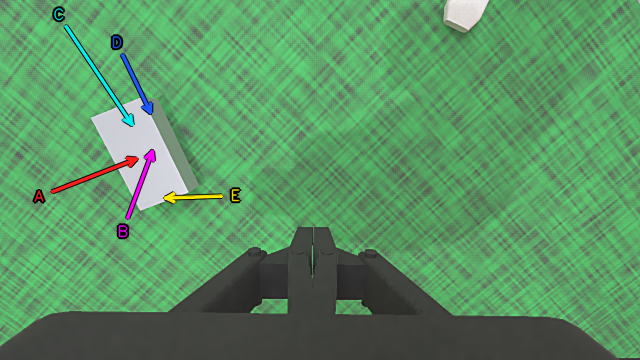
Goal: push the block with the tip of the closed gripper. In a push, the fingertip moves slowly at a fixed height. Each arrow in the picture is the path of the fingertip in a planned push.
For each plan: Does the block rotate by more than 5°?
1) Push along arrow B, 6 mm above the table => Yes.
